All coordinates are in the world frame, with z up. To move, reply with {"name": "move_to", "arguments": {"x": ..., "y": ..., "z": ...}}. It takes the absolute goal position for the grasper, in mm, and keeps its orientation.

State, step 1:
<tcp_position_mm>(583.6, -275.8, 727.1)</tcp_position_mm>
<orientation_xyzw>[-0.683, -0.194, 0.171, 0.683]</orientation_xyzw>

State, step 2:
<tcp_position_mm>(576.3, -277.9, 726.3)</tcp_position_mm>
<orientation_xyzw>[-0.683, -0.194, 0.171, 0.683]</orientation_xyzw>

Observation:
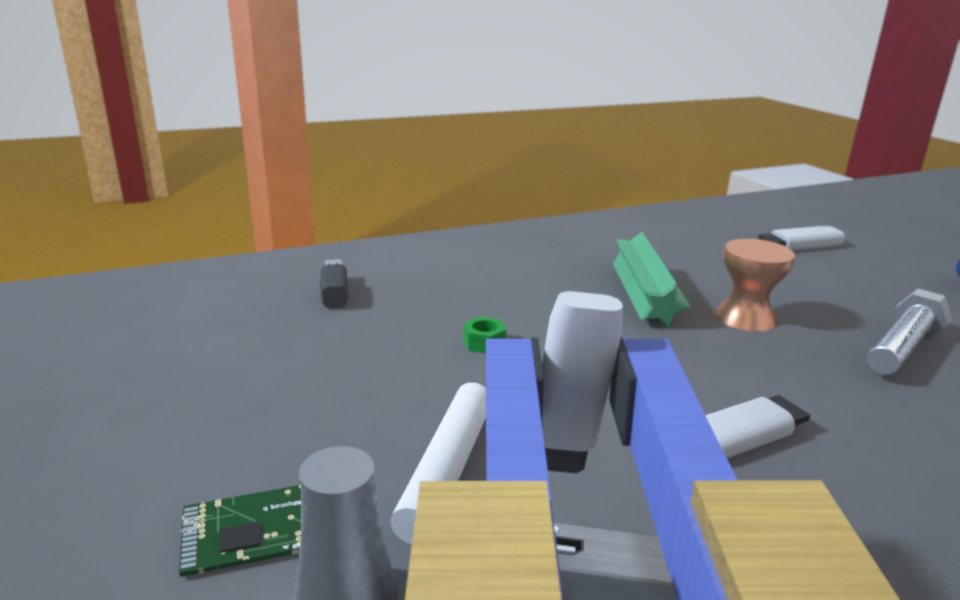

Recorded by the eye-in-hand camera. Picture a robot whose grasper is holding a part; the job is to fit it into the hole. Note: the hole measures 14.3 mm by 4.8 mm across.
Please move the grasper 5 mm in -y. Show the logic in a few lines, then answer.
Now at (576.3, -277.9, 726.3)
Move by (0.0, -5.0, 0.0)
x: 576.3 + 0.0 = 576.3
y: -277.9 - 5.0 = -282.9
z: 726.3 + 0.0 = 726.3
=> {"name": "move_to", "arguments": {"x": 576.3, "y": -282.9, "z": 726.3}}

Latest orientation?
[-0.683, -0.194, 0.171, 0.683]

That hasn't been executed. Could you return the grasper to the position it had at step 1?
{"name": "move_to", "arguments": {"x": 583.6, "y": -275.8, "z": 727.1}}
